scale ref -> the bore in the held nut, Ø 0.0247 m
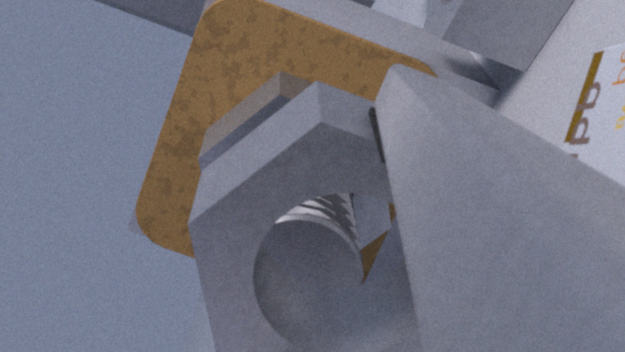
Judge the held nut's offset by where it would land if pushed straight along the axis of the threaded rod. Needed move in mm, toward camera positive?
-16.2 mm
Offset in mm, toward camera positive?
16.2 mm
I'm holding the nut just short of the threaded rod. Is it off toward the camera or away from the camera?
It's off toward the camera.
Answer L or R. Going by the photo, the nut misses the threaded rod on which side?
R
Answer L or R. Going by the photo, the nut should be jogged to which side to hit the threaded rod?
L
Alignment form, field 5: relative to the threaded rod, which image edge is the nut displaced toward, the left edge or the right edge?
Right edge
